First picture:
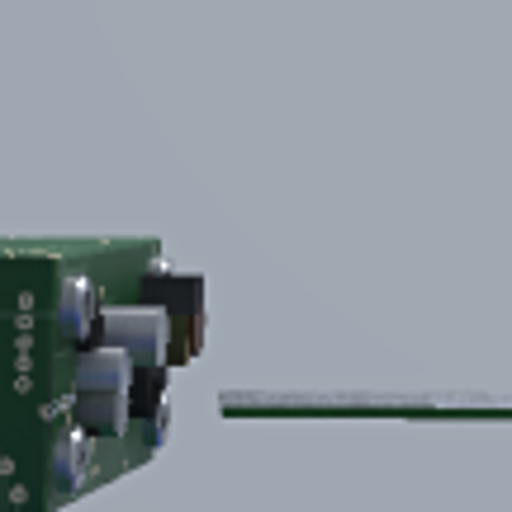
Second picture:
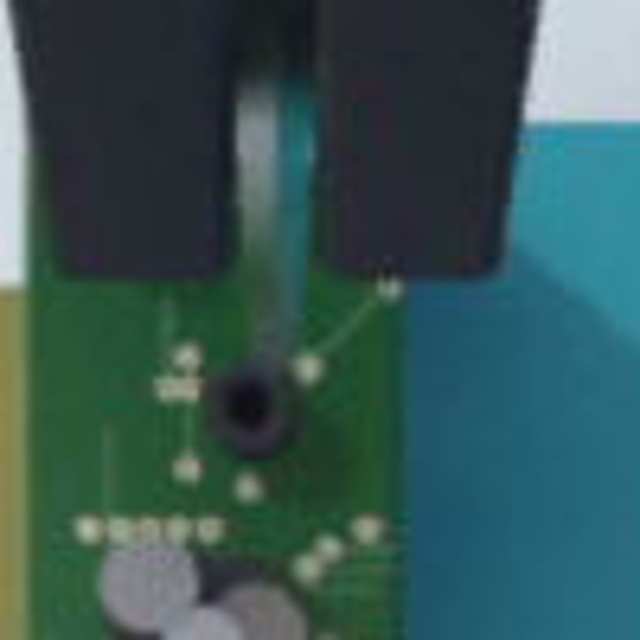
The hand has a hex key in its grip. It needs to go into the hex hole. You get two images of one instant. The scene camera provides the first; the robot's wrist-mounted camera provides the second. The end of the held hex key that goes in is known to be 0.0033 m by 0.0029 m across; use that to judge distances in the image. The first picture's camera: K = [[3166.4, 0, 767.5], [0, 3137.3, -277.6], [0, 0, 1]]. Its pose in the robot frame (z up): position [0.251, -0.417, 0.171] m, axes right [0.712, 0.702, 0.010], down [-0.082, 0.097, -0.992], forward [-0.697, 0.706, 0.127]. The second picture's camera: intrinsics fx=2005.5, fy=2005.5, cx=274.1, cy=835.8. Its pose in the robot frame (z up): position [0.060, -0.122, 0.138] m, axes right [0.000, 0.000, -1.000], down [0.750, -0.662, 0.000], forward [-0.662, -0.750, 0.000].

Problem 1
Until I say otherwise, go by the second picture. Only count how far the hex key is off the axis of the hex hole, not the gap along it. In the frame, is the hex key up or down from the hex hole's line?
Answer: It's up from the line in the frame.
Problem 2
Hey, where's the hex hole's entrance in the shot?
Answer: (248, 405)
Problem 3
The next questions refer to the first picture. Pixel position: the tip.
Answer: (222, 403)
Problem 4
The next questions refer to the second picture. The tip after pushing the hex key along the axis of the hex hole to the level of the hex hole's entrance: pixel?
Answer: (274, 369)
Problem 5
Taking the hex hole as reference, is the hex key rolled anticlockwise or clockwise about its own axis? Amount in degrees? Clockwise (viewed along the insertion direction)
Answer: Unclear from this view: probably between 16.0° clockwise and 16.0° anticlockwise. I'd look again from closer, or from another side.
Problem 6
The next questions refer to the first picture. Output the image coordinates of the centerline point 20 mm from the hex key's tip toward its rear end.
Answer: (397, 405)
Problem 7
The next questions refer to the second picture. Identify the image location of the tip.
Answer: (274, 352)
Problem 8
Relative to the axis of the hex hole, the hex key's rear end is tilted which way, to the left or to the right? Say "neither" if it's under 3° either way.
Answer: neither
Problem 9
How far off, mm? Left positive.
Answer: -1.8 mm
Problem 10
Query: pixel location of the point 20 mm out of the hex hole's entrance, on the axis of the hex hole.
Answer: (244, 357)
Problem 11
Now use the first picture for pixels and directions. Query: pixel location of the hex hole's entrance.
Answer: (156, 389)
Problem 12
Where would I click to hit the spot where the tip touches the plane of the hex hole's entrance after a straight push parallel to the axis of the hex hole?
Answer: (160, 403)
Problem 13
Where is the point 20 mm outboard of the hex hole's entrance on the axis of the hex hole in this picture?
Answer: (333, 391)
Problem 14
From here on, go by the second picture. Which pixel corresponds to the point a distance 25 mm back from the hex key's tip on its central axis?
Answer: (274, 273)
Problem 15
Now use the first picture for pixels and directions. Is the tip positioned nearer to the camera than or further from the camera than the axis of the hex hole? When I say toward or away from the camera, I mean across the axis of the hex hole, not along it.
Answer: further
